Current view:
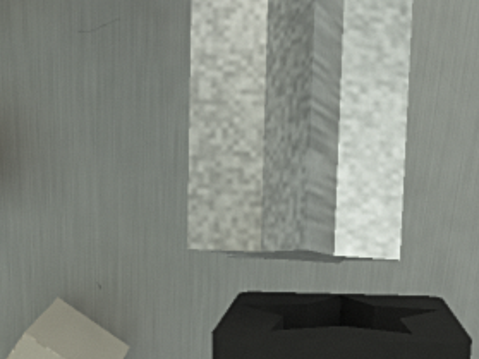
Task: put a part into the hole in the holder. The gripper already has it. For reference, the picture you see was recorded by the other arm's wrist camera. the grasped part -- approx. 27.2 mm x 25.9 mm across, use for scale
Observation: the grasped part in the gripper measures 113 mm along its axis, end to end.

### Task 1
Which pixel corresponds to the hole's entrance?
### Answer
[341, 313]
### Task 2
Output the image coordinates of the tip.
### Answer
[291, 256]
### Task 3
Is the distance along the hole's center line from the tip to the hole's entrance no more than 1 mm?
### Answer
No
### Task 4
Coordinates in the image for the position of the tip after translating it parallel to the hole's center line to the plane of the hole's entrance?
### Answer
[291, 312]
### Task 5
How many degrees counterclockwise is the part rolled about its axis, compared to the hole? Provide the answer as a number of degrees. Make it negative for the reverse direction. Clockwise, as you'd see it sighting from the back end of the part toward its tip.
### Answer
-27
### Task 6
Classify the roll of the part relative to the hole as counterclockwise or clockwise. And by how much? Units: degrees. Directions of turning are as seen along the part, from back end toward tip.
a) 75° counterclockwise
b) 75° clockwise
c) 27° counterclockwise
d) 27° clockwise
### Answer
d
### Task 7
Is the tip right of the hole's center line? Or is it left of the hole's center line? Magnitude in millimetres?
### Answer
Left, 6.8 mm
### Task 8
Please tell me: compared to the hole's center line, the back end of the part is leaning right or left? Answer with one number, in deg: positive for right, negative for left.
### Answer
1
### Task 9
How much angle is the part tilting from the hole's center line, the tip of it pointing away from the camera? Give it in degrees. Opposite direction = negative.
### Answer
-10
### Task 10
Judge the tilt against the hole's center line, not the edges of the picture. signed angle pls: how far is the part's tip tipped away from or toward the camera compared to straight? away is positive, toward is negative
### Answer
-10°
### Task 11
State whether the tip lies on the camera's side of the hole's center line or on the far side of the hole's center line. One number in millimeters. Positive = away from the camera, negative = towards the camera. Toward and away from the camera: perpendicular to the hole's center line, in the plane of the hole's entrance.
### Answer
-0.3
